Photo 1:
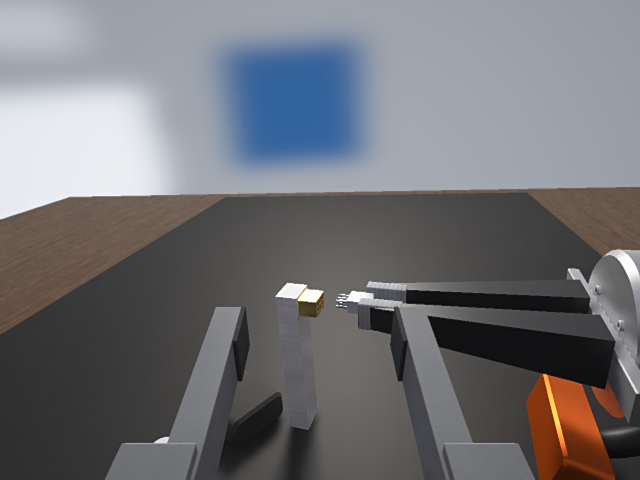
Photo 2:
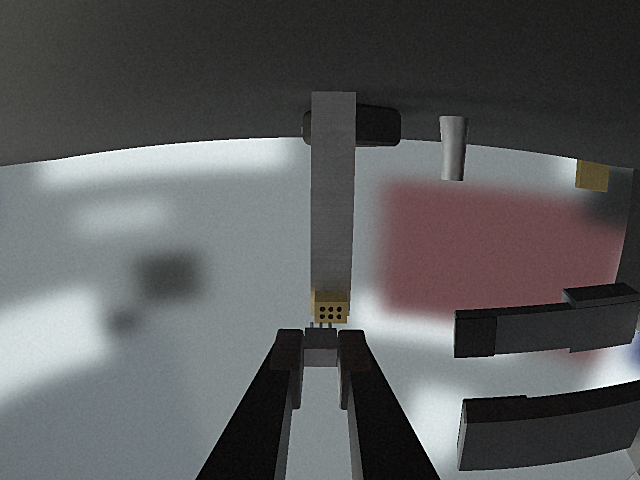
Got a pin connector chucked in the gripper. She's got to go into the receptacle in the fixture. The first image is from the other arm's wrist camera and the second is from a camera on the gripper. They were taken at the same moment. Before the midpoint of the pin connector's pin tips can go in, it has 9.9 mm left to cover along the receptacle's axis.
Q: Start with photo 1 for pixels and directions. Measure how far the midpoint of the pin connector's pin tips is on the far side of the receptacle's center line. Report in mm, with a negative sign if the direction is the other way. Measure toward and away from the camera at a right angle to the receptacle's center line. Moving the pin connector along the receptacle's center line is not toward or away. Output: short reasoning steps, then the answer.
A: Photo 1: tip at (338, 300), receptacle at (320, 304)
Photo 2: tip at (320, 327), receptacle at (330, 313)
Let g be the gap along the axis, d the offset away from photo 1's camera, and s the offset downward in photo 1
s ≈ -3.2 mm
In photo 1 it looks 10.4 mm out along the axis: 0.95 g + 0.31 d = 10.4
In photo 2 it looks -4.2 mm across the axis (right is positive): -0.83 d + 0.56 s = -4.2
Solving: g = 10.0 mm, d = 2.9 mm
Answer: 2.9
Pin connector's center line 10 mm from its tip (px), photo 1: (354, 302)
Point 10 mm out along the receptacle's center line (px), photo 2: (331, 324)
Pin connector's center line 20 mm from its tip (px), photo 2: (320, 356)
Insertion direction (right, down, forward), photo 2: [0.01, -0.26, 0.97]
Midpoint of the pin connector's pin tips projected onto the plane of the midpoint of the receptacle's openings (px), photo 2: (320, 315)
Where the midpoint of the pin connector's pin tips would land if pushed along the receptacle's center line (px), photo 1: (322, 299)
